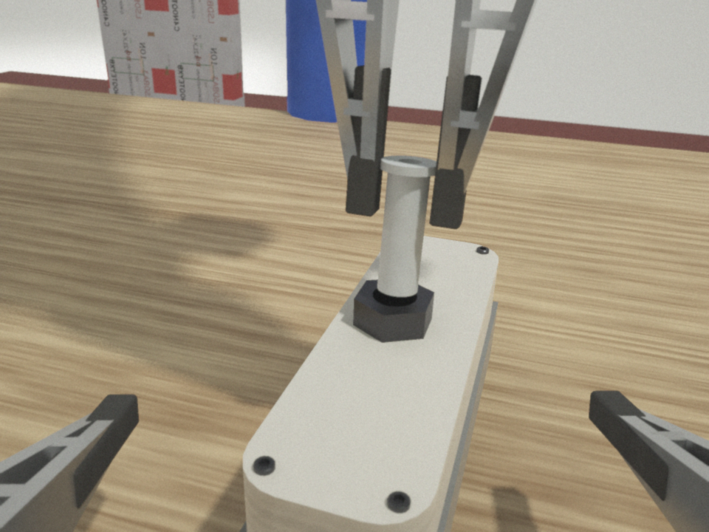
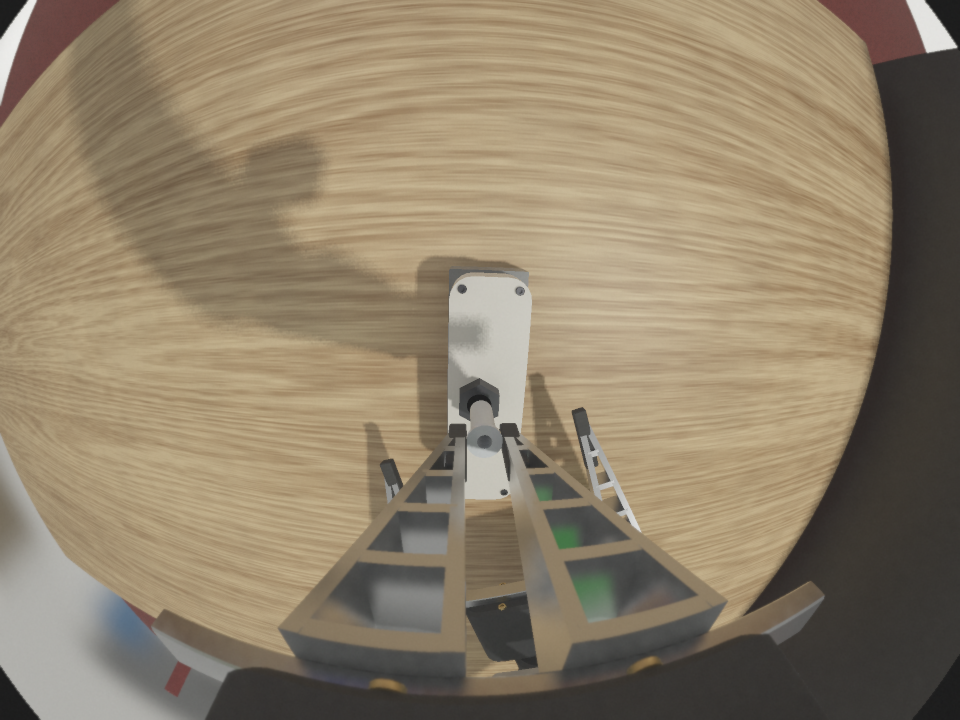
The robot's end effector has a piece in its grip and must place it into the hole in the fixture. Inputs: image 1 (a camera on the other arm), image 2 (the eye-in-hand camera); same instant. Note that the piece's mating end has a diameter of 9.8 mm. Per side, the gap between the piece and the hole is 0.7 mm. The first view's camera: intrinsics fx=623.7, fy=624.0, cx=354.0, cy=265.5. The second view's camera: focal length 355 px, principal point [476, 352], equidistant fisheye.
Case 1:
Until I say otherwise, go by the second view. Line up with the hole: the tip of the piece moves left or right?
Left

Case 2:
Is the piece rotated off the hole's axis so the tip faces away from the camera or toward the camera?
Away
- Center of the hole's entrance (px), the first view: [394, 295]
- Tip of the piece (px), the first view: [397, 288]
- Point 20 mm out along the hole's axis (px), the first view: [399, 220]
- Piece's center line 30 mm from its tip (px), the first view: [409, 166]
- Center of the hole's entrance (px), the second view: [479, 405]
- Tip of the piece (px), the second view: [481, 410]
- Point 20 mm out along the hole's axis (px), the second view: [480, 427]
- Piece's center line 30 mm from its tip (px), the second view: [484, 440]
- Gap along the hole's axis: 2.7 mm
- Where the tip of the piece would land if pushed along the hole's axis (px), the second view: [480, 408]
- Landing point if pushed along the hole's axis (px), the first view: [396, 298]
